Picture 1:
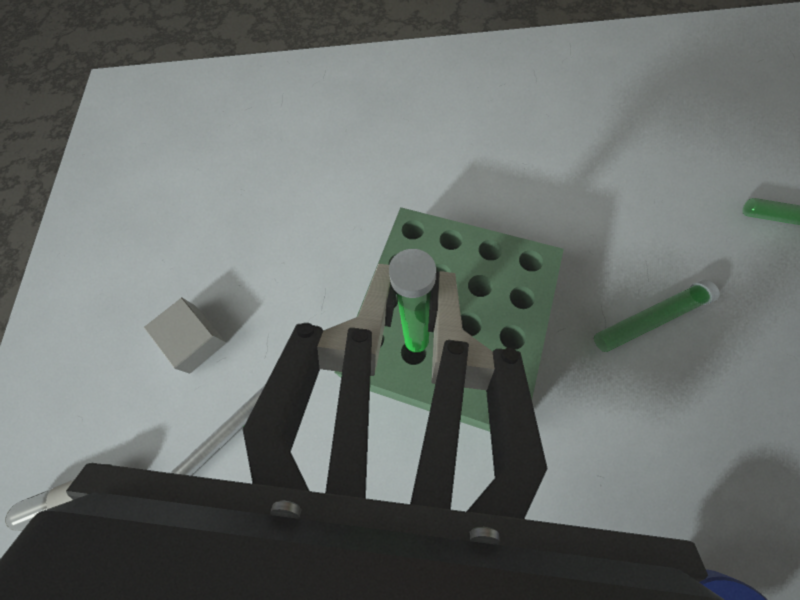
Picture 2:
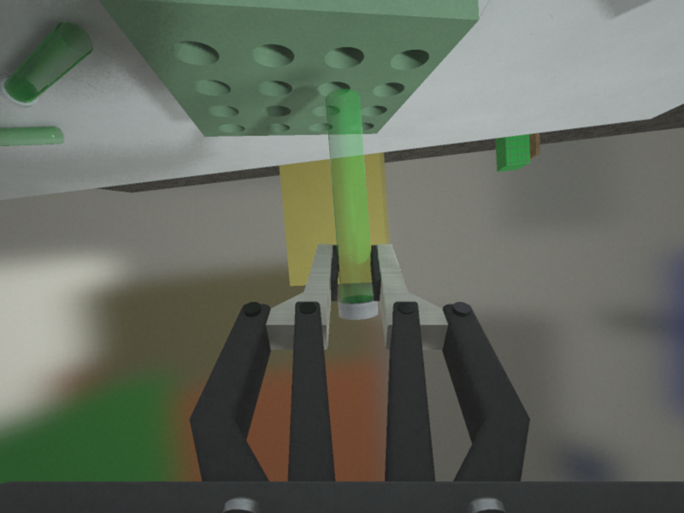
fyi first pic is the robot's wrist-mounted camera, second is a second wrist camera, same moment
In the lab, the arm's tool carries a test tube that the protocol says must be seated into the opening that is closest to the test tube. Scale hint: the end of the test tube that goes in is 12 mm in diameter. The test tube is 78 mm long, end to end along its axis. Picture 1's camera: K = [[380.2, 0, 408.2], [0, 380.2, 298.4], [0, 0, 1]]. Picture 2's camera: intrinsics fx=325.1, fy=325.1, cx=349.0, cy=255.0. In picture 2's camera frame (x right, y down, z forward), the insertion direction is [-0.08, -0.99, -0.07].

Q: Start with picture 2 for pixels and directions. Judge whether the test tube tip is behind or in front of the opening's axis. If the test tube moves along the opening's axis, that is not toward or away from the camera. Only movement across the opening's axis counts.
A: Behind
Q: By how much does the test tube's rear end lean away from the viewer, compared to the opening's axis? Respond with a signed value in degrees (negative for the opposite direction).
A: 1
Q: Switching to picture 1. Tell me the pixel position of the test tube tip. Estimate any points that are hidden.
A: [416, 340]
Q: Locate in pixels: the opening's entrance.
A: [413, 352]
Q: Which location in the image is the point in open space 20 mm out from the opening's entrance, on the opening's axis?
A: [412, 342]
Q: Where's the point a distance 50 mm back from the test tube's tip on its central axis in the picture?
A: [414, 303]
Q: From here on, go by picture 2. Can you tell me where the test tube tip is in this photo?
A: [342, 95]
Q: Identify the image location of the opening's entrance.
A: [344, 58]
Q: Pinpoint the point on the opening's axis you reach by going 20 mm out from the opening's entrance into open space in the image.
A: [348, 119]
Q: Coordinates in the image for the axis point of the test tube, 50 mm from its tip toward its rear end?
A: [353, 239]
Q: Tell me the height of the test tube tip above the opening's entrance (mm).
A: 11 mm
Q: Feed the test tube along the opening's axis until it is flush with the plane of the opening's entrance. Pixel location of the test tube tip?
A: [340, 64]
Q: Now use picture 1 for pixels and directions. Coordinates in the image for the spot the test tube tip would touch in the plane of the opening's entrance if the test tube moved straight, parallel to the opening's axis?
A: [417, 346]
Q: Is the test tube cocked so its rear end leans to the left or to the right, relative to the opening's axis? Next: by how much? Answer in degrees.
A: 0 degrees
